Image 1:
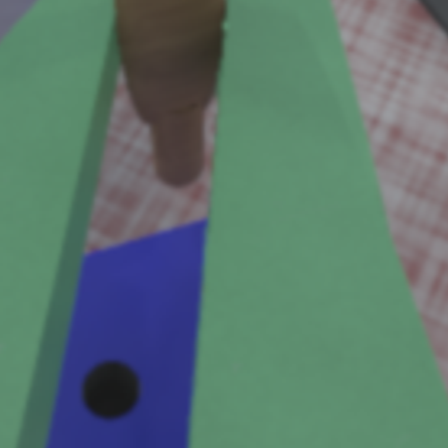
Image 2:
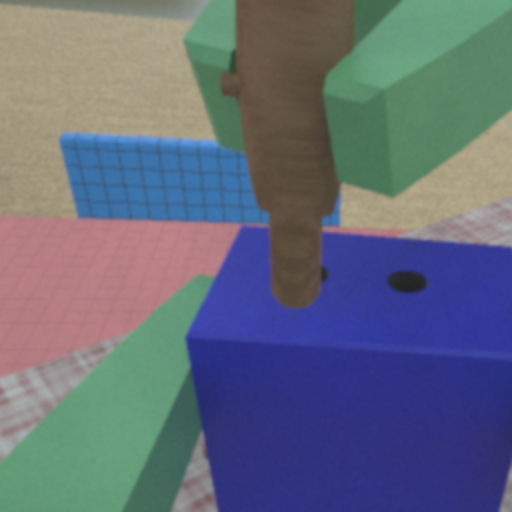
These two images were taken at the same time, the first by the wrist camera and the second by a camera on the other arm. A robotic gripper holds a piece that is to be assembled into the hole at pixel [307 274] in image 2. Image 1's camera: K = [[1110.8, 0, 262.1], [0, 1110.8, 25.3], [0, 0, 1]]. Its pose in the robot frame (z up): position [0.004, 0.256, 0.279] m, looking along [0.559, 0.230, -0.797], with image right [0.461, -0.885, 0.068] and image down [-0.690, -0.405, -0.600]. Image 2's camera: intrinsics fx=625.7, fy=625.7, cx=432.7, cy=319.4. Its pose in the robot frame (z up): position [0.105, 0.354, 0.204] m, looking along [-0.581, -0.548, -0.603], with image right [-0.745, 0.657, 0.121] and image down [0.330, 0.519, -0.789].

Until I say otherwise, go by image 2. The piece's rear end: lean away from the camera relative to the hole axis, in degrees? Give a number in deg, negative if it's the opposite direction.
-4.2
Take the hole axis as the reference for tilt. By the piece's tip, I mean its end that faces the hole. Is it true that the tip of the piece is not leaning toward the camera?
Yes
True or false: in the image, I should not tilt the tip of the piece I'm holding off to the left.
True
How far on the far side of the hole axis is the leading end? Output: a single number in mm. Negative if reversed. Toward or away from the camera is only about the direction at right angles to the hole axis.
-21.4
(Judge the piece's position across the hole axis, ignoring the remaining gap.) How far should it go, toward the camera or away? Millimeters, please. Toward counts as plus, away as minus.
-21.4 mm
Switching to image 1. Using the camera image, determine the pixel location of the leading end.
(179, 169)
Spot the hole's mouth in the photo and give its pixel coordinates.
(244, 344)
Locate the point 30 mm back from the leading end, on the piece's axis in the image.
(171, 22)
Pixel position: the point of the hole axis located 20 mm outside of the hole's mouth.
(259, 278)
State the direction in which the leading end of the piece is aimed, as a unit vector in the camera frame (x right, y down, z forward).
[-0.03, 0.64, 0.77]
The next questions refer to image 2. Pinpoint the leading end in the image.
(296, 296)
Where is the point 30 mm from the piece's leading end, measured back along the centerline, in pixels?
(295, 84)
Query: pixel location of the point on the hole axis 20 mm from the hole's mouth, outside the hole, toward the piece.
(304, 168)
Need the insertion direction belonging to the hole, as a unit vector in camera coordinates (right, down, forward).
[-0.09, 0.80, 0.60]
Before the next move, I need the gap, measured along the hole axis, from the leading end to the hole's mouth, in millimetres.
10.3 mm
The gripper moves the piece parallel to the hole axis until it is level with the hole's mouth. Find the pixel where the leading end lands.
(298, 352)
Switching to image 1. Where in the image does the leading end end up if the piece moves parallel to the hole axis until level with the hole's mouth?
(176, 206)
